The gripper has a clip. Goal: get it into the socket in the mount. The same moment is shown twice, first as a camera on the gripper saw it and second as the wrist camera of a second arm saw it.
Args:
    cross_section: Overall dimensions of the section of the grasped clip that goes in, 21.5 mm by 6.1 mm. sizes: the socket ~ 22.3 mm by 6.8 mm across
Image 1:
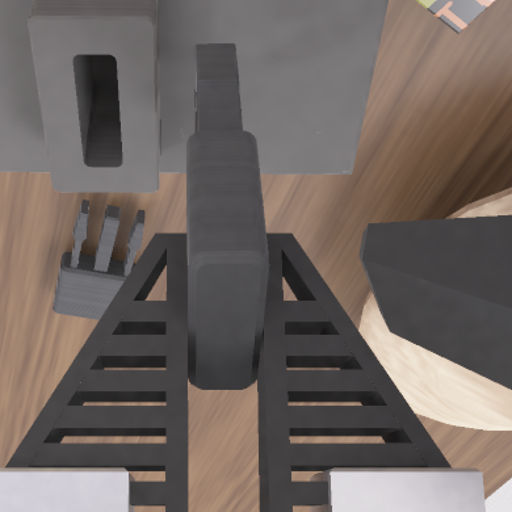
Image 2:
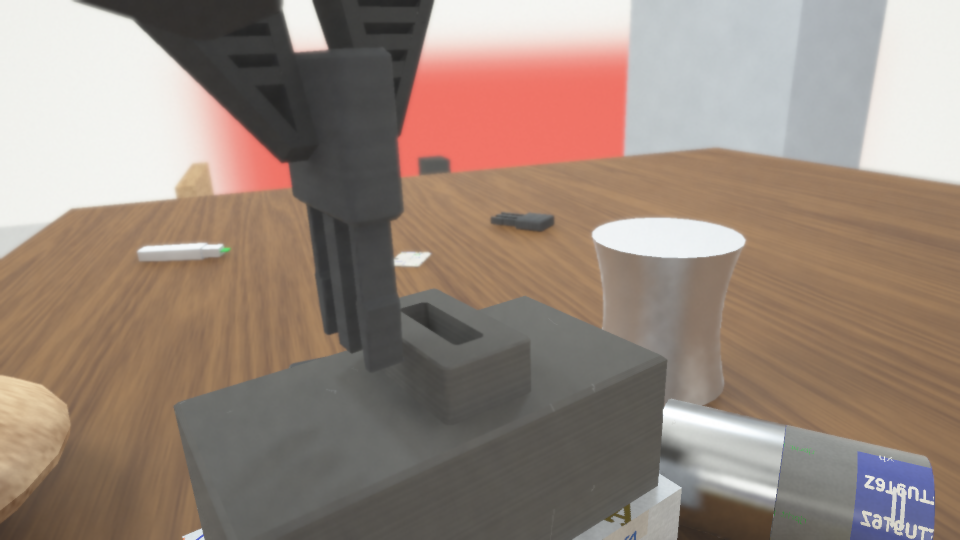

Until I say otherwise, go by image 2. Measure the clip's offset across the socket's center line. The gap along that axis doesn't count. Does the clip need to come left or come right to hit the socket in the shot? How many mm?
Right, 14.5 mm

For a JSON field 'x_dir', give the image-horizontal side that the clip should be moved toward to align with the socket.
right

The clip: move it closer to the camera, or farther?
Farther

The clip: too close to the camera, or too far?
Too close
